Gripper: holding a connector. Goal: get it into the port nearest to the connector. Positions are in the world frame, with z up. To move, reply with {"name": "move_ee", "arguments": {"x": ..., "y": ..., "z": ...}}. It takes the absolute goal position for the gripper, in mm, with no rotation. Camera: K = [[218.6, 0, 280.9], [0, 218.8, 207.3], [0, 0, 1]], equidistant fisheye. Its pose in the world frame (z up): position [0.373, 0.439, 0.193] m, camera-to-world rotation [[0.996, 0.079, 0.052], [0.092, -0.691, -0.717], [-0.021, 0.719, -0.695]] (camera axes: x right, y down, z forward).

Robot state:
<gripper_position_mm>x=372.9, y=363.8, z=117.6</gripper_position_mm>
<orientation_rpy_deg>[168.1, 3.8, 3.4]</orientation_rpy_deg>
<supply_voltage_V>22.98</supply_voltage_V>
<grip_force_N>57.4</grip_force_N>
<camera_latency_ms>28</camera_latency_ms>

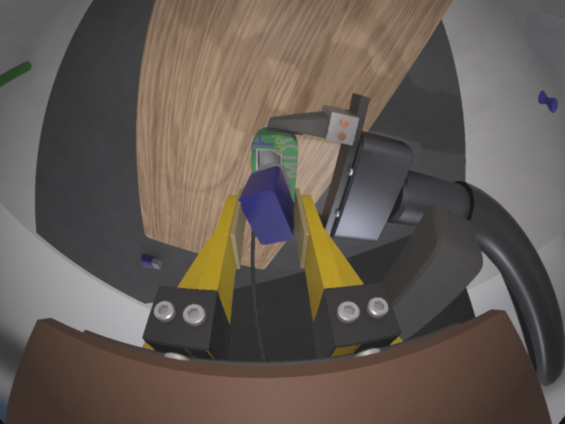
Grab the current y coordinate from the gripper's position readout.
363.8 mm

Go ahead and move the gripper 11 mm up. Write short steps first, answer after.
Now at x=372.9, y=363.8, z=117.6
Move by x=0.0, y=0.0, z=11.0
x: 372.9 + 0.0 = 372.9
y: 363.8 + 0.0 = 363.8
z: 117.6 + 11.0 = 128.6
Final answer: {"name": "move_ee", "arguments": {"x": 372.9, "y": 363.8, "z": 128.6}}

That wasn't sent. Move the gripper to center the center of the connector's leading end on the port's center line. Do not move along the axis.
{"name": "move_ee", "arguments": {"x": 367.5, "y": 366.8, "z": 117.0}}
